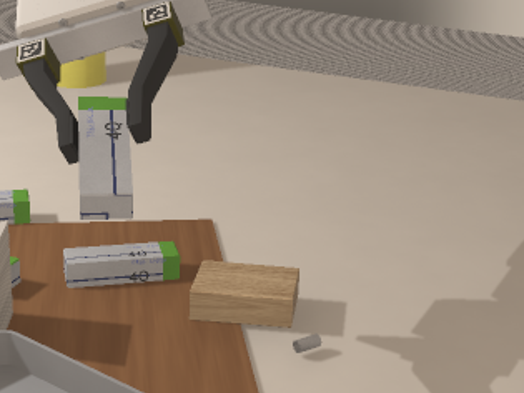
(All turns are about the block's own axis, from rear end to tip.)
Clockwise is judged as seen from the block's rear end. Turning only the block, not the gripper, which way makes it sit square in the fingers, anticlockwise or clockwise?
clockwise

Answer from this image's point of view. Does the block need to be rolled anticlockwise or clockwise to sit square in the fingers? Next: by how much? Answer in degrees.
anticlockwise, 22 deg
